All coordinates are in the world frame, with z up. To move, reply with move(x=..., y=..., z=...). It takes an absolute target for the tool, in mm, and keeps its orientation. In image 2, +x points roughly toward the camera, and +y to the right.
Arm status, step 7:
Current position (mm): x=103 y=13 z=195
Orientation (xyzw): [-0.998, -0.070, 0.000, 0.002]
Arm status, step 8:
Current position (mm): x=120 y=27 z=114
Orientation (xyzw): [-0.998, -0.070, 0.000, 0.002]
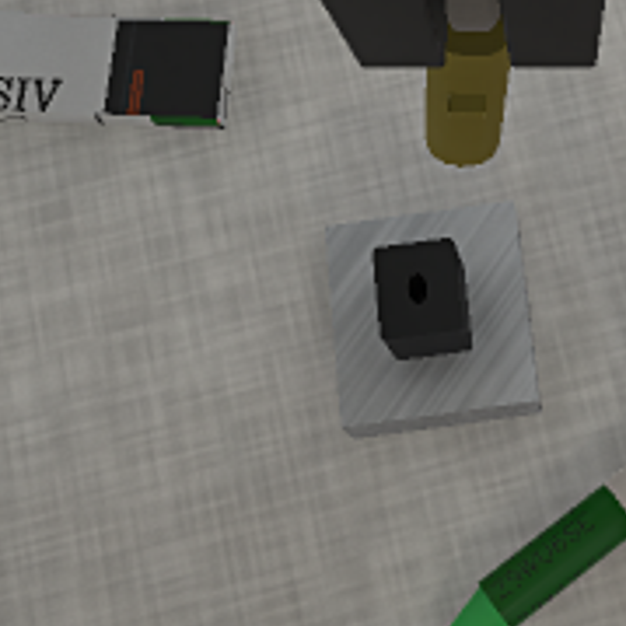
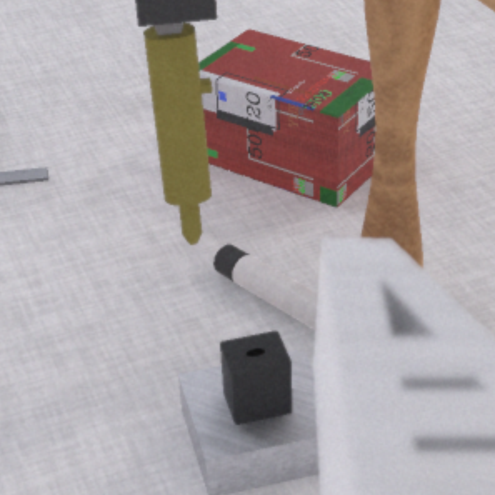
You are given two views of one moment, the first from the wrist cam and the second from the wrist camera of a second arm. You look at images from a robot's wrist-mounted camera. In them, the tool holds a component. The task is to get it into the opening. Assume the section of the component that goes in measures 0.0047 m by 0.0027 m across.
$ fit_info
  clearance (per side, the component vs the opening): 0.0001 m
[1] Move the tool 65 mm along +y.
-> move(x=120, y=92, z=114)
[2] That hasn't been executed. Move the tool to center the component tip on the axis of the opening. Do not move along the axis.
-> move(x=127, y=40, z=114)
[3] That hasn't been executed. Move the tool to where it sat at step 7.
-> move(x=103, y=13, z=195)
